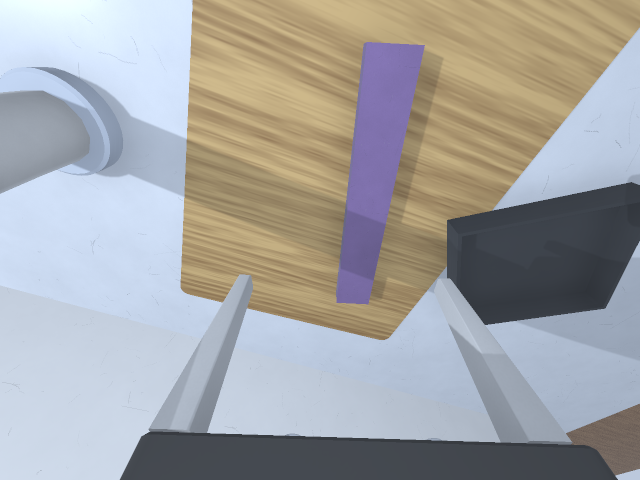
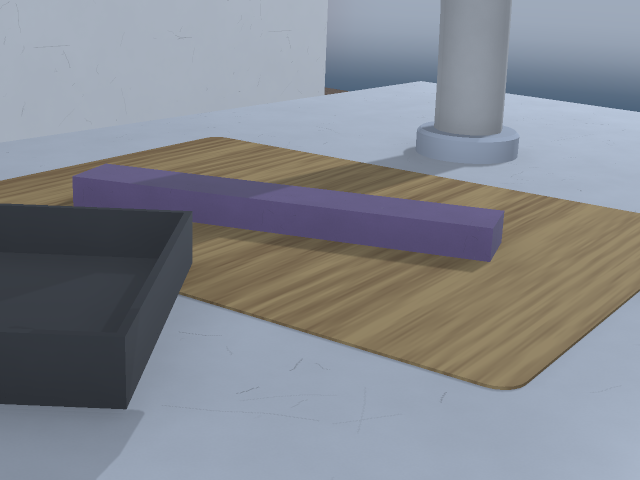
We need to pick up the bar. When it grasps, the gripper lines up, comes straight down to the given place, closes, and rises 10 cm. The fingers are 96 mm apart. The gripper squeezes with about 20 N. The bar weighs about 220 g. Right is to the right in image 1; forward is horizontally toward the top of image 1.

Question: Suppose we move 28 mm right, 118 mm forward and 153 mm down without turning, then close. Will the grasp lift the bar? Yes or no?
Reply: No
